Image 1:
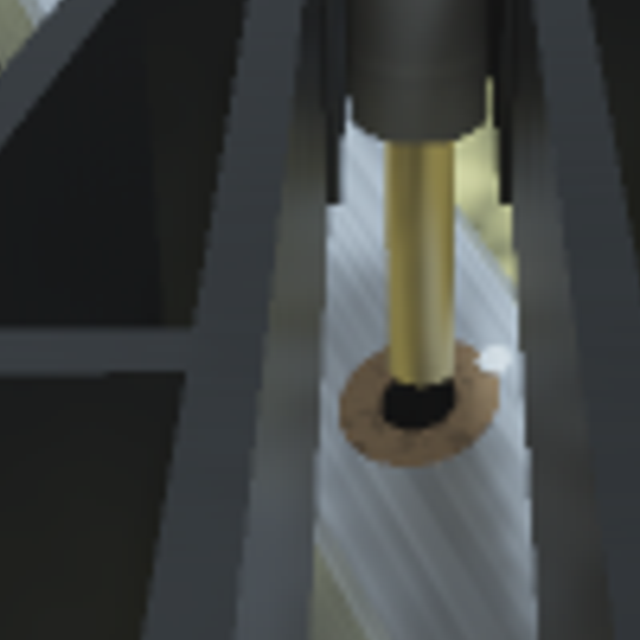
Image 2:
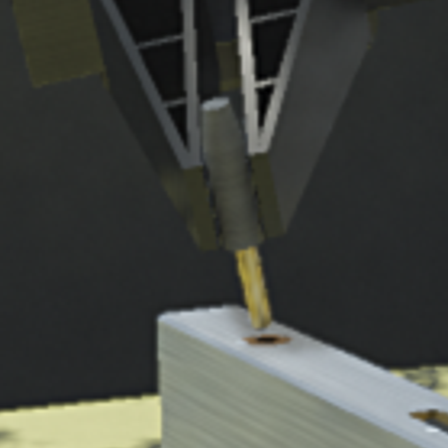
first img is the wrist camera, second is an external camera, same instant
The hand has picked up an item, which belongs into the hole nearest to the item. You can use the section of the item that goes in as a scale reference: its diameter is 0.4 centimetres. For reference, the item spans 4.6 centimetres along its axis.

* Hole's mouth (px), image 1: [418, 400]
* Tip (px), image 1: [421, 373]
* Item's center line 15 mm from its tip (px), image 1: [419, 155]
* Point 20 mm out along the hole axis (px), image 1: [351, 166]
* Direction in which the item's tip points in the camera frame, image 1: [0.00, 0.88, 0.47]
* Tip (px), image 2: [262, 326]
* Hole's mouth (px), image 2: [266, 340]
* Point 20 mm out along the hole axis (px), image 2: [264, 237]
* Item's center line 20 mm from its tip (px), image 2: [242, 232]
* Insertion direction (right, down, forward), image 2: [0.04, 0.93, 0.37]
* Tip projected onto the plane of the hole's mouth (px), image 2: [262, 340]
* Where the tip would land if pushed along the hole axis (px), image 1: [429, 402]
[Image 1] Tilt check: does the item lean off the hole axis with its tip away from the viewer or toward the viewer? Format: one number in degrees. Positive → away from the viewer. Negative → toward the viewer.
-11
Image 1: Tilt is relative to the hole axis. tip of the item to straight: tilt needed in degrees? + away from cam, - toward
+11°
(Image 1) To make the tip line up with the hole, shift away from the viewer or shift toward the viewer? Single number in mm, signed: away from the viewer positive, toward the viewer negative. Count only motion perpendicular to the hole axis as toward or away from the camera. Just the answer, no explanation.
0.4
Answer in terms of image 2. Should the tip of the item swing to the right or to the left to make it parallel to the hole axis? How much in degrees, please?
10° left
